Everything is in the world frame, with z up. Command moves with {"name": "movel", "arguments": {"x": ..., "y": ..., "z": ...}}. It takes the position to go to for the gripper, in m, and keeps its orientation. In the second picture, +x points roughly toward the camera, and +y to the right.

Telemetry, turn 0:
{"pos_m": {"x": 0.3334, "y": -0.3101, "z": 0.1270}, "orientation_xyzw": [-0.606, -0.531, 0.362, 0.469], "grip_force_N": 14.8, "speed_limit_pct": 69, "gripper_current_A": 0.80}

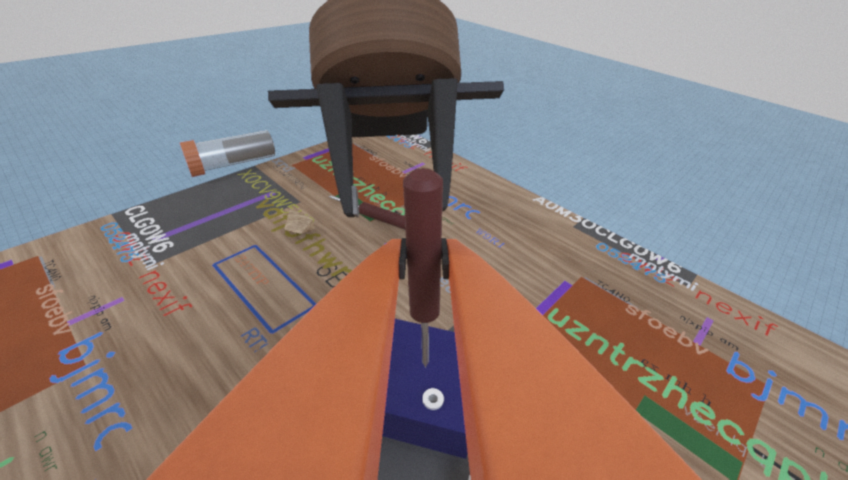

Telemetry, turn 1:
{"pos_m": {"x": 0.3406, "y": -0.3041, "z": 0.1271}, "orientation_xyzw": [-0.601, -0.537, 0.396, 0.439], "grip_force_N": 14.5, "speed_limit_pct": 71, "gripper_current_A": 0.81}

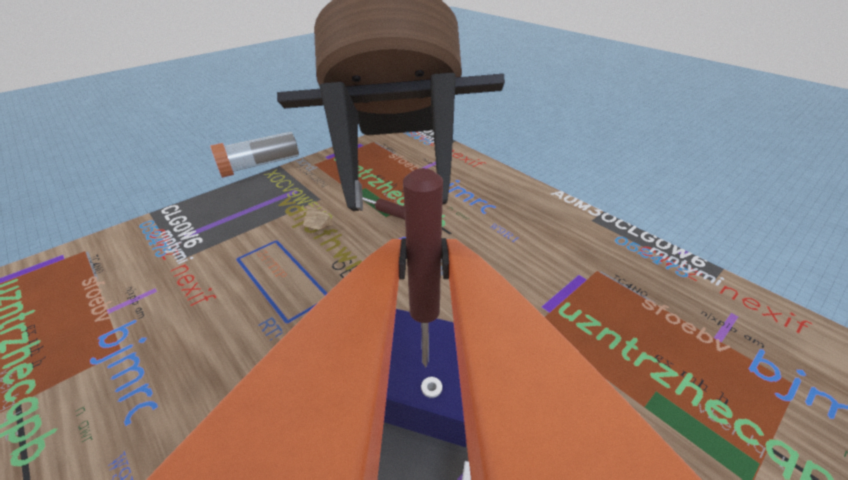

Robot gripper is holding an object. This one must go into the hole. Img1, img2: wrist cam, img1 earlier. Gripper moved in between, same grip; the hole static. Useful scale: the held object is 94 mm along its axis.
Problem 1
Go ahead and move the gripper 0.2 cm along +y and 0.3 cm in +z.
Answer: {"name": "movel", "arguments": {"x": 0.3406, "y": -0.3021, "z": 0.1301}}
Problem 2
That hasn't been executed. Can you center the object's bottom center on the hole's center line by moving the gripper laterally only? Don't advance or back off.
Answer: {"name": "movel", "arguments": {"x": 0.3303, "y": -0.2999, "z": 0.1271}}
